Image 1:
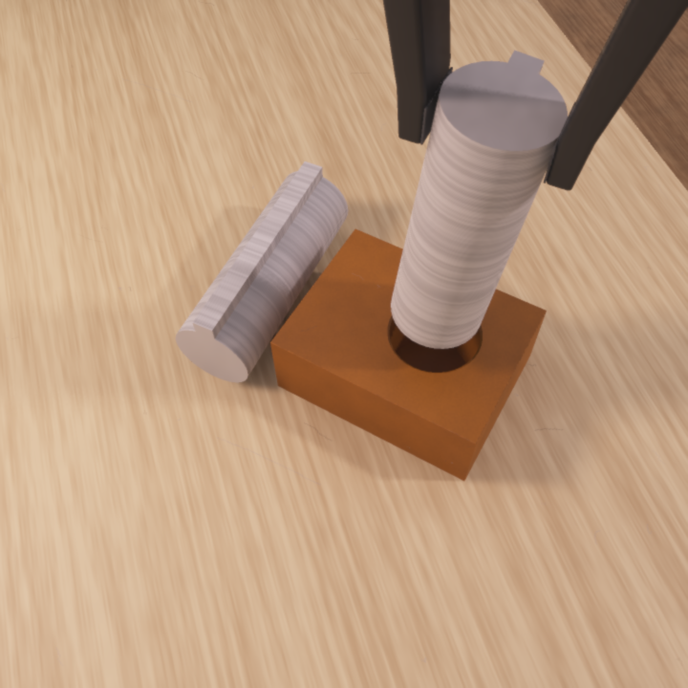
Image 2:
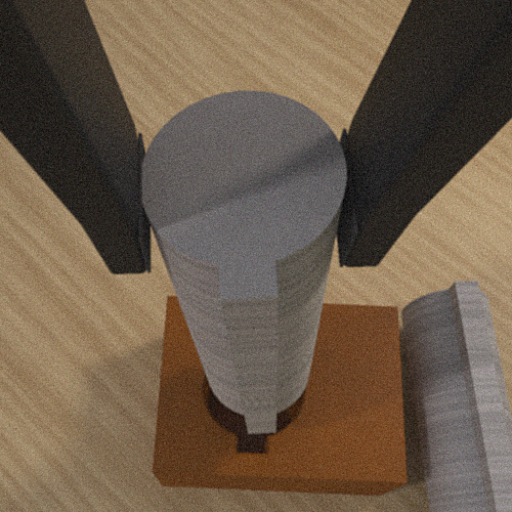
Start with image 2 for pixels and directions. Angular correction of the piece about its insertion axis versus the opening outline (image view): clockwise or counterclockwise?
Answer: clockwise

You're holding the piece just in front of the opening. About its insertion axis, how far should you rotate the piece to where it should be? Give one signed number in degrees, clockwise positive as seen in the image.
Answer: +5°

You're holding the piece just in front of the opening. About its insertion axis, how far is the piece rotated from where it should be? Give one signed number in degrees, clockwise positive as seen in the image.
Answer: -5°

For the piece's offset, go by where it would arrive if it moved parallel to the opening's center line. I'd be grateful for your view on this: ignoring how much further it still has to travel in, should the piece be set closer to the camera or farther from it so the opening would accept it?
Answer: closer

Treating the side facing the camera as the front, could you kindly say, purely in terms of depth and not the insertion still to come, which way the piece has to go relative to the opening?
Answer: Toward the front

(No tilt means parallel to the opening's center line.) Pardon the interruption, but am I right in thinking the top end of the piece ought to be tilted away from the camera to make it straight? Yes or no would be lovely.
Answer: Yes

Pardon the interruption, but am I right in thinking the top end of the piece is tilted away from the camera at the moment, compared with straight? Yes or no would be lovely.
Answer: No

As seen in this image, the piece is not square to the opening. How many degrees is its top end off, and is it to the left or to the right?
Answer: 5 degrees, to the left

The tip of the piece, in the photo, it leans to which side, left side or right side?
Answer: right
